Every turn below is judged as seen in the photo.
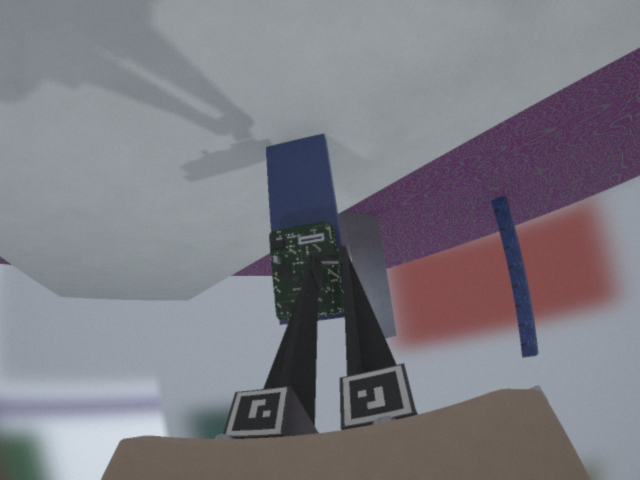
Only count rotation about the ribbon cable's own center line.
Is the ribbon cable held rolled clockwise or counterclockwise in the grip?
clockwise
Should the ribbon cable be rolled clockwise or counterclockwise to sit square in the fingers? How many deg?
14° counterclockwise
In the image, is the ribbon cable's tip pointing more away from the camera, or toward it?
away
